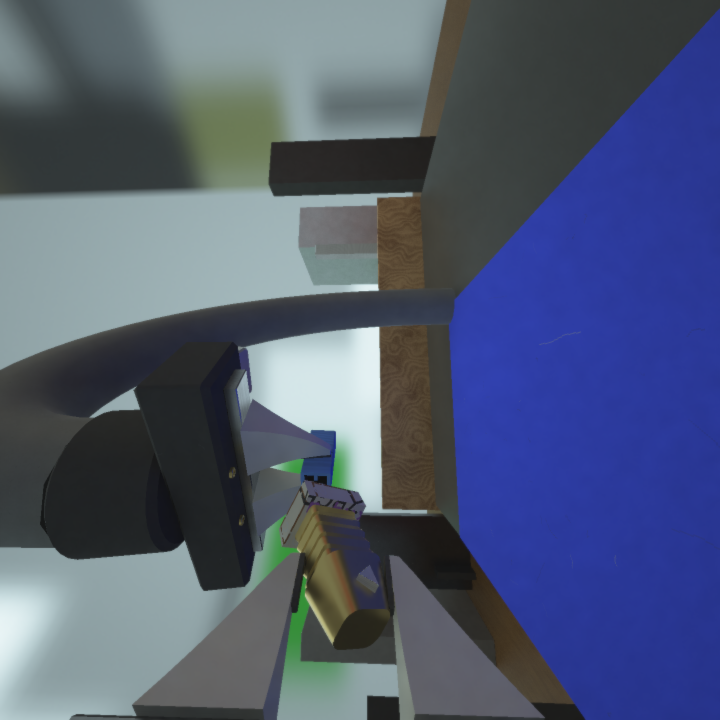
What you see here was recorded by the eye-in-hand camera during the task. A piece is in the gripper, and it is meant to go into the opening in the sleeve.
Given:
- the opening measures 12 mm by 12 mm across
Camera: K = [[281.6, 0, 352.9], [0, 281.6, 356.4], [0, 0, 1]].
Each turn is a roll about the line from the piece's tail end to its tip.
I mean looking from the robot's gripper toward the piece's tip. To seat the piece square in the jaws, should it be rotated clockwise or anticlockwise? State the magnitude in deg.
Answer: 27° anticlockwise
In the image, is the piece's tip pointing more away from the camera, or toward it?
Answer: away
